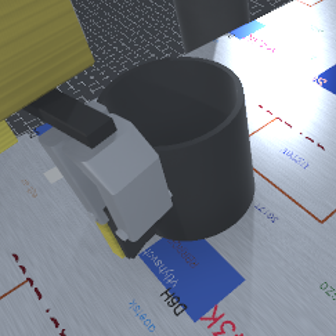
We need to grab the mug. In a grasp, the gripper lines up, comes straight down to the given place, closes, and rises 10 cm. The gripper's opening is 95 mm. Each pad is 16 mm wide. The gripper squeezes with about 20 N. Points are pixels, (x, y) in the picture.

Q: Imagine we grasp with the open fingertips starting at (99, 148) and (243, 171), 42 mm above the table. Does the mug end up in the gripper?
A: Yes
